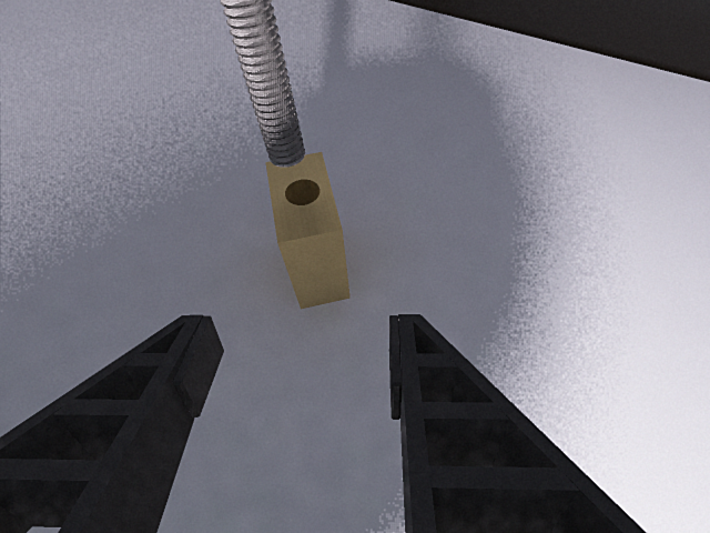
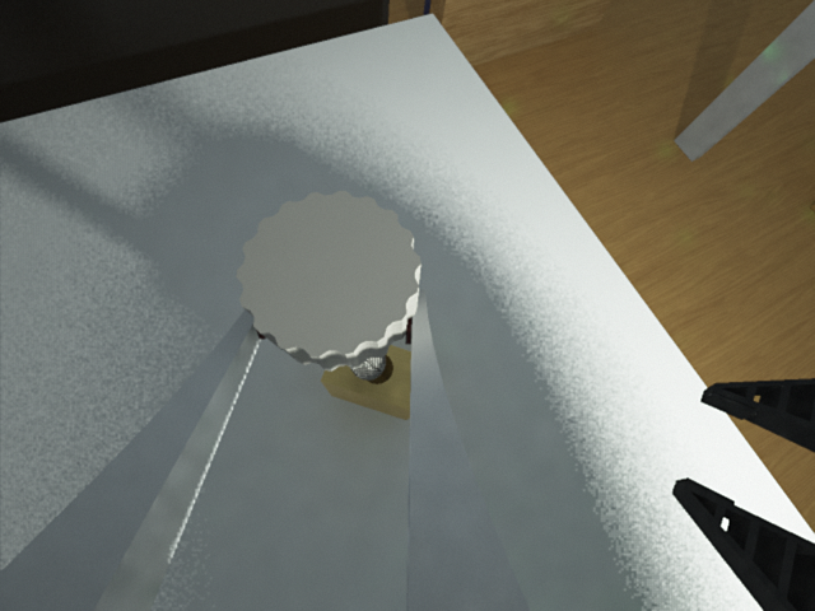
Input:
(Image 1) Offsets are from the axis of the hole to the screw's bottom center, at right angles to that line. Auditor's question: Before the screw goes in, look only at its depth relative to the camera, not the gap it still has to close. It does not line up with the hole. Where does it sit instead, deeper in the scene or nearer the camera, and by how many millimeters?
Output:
Deeper in the scene, 4.8 mm
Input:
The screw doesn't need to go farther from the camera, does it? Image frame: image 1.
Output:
No, it doesn't.
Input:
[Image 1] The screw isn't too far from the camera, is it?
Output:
Yes, it is.
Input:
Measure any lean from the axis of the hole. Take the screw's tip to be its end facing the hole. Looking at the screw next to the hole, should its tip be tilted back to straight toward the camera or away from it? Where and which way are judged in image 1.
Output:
Its tip should be tilted back away from the camera.
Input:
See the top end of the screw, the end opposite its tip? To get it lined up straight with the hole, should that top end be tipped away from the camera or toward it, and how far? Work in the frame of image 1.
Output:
Toward the camera, 4.4 degrees.
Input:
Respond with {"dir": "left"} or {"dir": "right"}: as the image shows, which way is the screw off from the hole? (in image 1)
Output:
{"dir": "left"}
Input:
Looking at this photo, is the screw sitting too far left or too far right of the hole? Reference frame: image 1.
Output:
It's sitting too far left.
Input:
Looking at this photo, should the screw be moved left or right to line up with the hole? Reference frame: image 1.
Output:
It should be moved right.
